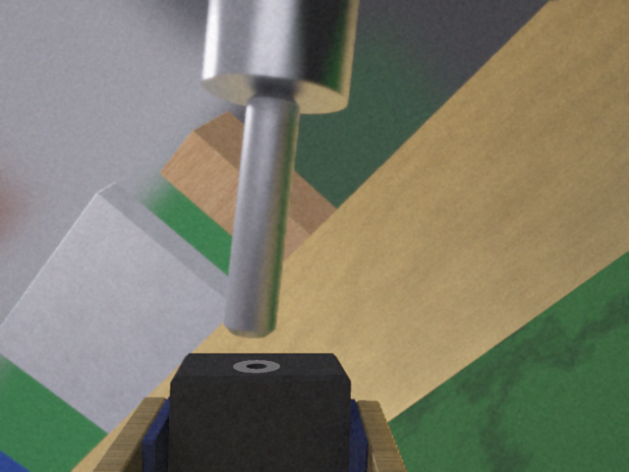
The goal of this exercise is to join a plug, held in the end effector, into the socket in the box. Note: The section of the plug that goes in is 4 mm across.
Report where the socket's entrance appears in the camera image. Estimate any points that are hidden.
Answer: (256, 366)
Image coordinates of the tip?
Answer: (249, 333)
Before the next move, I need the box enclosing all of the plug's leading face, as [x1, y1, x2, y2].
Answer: [230, 329, 267, 338]
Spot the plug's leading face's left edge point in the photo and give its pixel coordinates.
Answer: (230, 332)
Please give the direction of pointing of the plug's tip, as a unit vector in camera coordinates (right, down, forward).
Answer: [-0.11, 0.99, 0.03]
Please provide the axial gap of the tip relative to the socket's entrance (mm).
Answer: 20.5 mm
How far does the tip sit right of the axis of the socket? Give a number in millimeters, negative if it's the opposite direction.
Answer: -0.9
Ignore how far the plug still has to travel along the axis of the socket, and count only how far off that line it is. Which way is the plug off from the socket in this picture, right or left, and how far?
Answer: Left, 0.9 mm
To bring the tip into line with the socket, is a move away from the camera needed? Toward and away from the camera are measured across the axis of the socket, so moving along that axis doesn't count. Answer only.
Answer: yes
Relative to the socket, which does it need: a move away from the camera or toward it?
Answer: away
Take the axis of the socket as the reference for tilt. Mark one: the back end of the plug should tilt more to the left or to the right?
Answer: left
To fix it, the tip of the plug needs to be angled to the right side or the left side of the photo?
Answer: It needs to be angled to the right side.
